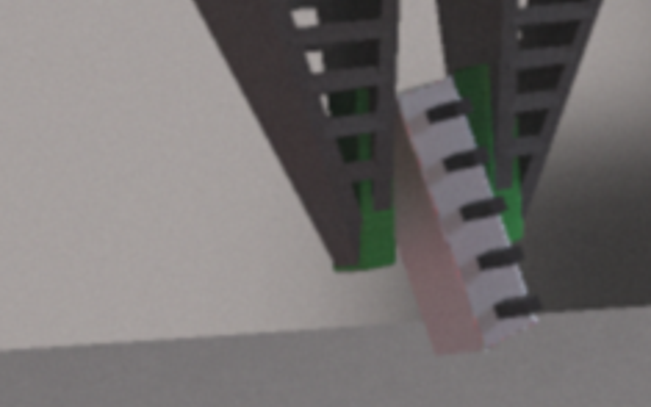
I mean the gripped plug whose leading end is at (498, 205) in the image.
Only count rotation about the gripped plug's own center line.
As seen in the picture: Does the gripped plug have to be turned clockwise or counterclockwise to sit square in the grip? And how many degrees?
Clockwise, 15 degrees
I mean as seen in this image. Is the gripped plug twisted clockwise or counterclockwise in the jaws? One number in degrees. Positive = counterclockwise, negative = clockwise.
15
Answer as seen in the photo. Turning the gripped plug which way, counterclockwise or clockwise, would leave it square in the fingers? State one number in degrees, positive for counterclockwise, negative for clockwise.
-15
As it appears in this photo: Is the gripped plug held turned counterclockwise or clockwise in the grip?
Counterclockwise
